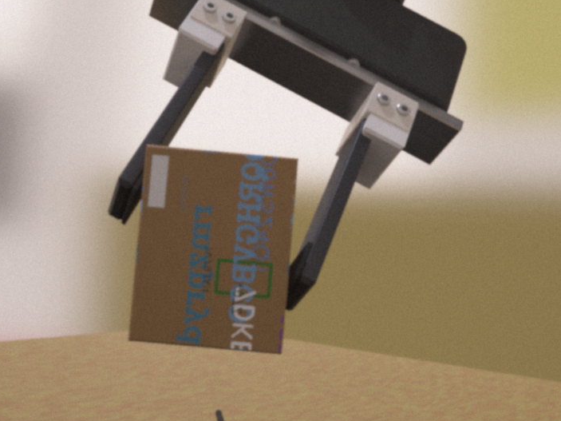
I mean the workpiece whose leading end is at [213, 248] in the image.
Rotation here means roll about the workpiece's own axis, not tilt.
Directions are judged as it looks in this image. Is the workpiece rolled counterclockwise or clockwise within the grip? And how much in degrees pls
counterclockwise, 23°
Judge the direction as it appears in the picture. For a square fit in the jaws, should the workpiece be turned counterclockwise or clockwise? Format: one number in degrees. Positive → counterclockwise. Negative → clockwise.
-23
